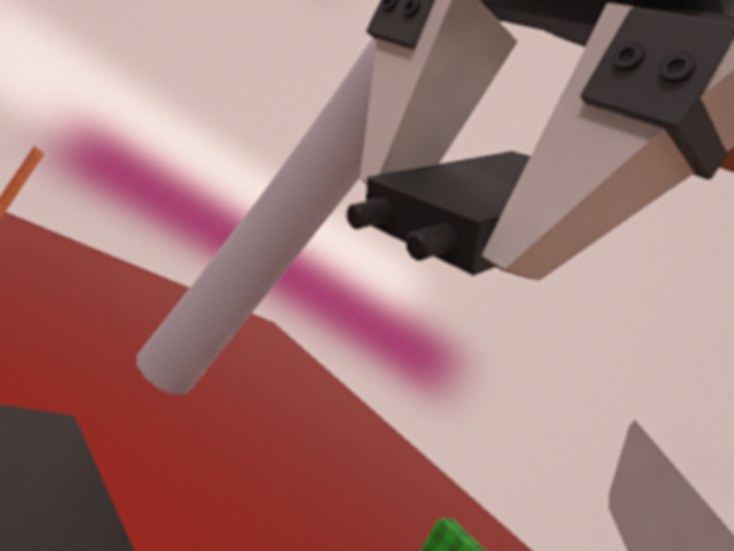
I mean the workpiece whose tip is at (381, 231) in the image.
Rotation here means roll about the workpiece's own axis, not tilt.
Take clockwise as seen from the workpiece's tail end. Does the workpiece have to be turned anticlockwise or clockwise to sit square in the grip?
anticlockwise
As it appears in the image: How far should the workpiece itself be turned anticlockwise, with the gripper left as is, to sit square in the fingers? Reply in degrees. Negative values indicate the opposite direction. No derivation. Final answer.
-7
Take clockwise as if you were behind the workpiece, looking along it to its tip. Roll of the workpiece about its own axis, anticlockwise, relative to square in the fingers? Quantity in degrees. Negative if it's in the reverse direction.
-7
